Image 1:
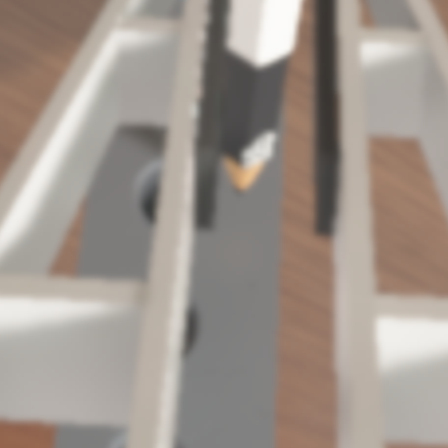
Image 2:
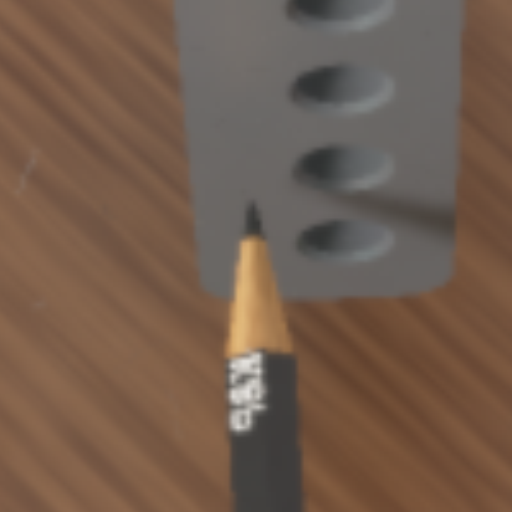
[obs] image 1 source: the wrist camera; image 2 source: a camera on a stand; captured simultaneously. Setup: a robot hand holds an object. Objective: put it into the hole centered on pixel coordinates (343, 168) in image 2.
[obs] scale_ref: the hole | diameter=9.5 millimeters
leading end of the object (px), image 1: (239, 191)
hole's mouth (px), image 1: (170, 194)
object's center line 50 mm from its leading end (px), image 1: (259, 35)
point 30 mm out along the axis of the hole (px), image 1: (175, 111)
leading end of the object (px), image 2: (251, 204)
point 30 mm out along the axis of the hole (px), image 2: (354, 419)
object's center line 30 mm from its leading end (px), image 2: (265, 456)
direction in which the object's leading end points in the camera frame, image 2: [-0.05, -0.93, 0.36]
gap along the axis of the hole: 3.9 mm
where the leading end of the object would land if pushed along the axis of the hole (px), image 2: (250, 172)
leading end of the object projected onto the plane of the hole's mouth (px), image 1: (237, 200)

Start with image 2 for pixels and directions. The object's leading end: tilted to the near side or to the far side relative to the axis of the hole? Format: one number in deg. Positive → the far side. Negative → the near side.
0

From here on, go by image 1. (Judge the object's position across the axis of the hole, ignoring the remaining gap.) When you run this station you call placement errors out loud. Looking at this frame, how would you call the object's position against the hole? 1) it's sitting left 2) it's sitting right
2

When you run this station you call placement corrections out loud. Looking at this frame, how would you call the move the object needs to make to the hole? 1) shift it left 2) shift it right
1
